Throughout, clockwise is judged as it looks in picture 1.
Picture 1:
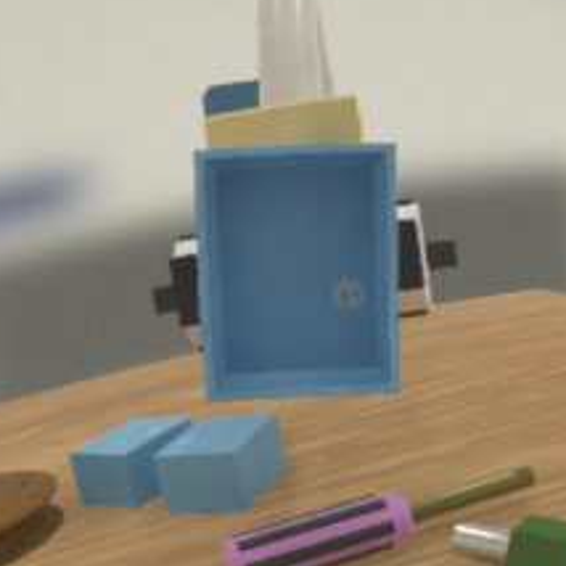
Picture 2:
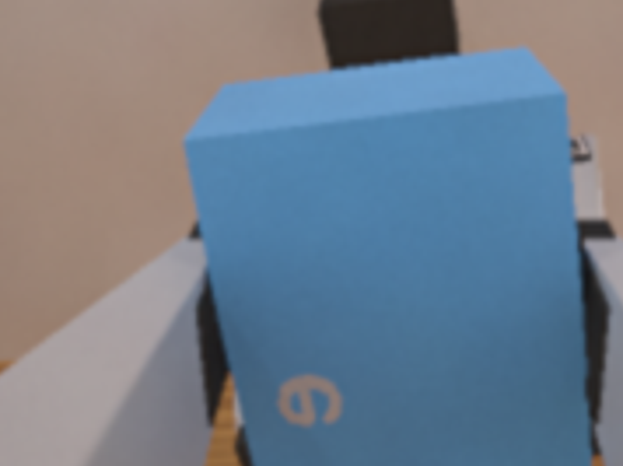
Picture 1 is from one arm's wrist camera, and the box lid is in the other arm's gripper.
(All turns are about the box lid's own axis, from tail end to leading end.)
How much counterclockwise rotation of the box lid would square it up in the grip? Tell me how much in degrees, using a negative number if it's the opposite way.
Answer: 7
